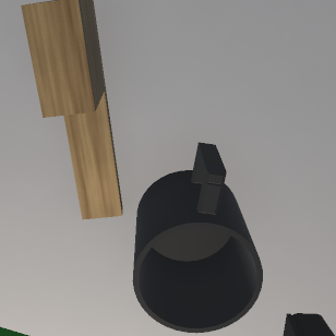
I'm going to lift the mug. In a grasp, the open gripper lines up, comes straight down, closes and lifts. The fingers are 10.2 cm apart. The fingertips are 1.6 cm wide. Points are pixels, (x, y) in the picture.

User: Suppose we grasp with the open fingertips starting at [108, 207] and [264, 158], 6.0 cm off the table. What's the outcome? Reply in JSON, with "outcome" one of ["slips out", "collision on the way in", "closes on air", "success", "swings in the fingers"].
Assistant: {"outcome": "success"}
